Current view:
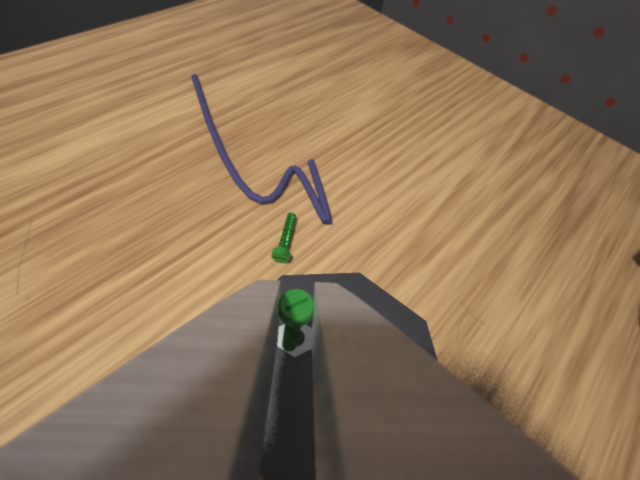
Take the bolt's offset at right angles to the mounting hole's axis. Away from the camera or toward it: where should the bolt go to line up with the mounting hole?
Away from it

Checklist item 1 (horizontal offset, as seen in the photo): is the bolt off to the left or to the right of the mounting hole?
Left

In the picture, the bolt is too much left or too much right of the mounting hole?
Too much left

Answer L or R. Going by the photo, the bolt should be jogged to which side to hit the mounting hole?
R
